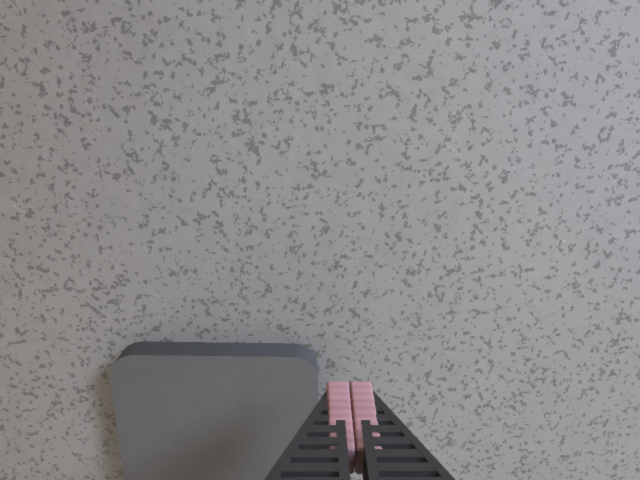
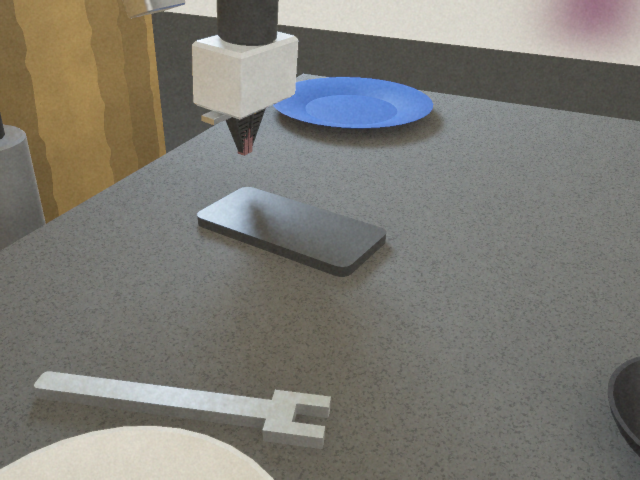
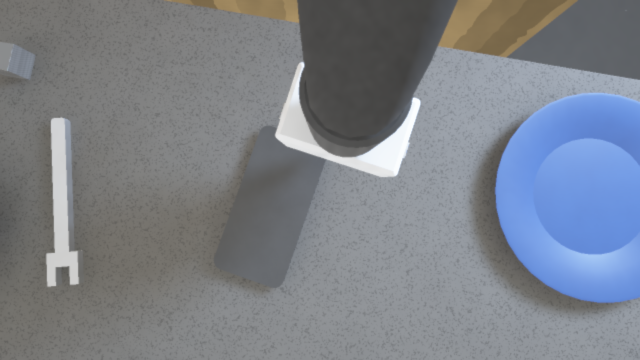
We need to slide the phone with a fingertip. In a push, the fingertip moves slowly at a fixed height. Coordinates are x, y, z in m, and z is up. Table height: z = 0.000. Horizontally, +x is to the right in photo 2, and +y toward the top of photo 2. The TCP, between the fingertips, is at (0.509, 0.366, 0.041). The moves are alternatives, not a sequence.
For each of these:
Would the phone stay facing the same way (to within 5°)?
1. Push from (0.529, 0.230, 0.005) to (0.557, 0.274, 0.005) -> Yes
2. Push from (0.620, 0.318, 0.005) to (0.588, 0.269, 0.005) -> No
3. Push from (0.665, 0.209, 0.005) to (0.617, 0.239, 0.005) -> Yes
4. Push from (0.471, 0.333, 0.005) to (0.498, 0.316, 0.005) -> Yes
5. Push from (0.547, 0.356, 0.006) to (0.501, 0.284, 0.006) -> No
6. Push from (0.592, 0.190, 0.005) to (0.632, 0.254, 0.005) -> No
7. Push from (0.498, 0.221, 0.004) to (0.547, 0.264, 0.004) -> Yes
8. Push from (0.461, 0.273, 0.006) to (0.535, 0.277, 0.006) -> No
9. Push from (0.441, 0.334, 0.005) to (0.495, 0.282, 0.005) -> No
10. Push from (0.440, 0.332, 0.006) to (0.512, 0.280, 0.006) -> No
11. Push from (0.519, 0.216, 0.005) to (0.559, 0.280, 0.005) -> Yes
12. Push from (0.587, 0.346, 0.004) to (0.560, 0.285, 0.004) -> Yes
